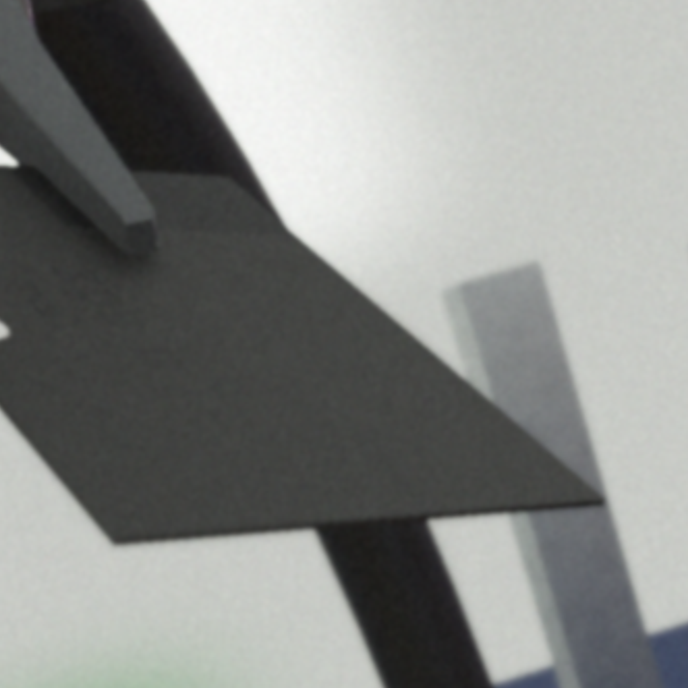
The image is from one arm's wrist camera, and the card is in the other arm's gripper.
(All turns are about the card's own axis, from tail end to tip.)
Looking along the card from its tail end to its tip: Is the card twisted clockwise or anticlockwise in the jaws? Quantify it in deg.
16° anticlockwise
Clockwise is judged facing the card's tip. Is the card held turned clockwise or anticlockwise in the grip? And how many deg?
16° clockwise
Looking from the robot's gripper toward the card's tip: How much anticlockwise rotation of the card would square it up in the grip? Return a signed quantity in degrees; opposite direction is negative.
-16
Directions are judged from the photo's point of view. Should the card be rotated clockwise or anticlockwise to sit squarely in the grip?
anticlockwise
